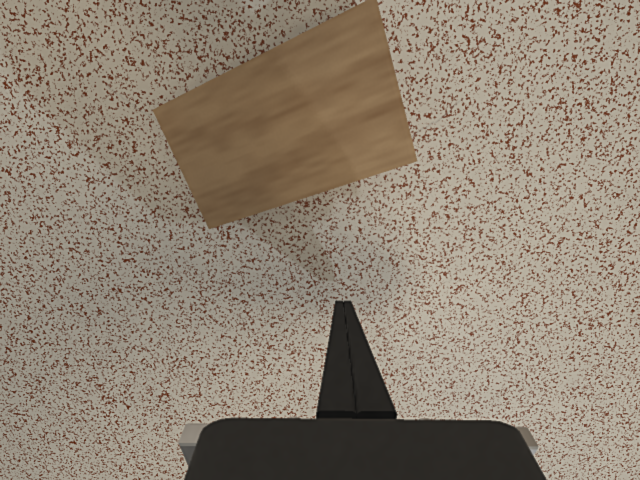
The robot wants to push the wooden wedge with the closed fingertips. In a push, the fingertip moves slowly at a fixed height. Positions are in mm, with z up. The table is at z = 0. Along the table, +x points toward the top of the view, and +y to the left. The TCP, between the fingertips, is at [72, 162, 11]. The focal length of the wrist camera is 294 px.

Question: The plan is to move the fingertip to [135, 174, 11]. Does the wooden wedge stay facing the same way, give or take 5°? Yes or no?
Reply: Yes
